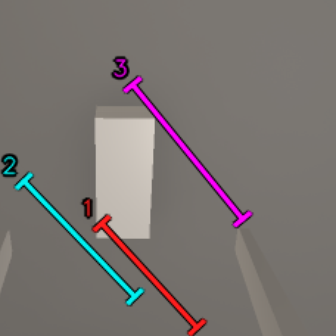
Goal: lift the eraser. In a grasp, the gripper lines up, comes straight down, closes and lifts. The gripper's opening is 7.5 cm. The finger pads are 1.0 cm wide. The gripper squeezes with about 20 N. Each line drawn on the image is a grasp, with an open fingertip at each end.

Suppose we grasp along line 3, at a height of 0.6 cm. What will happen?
A finger catches its edge, and pushes it aside.
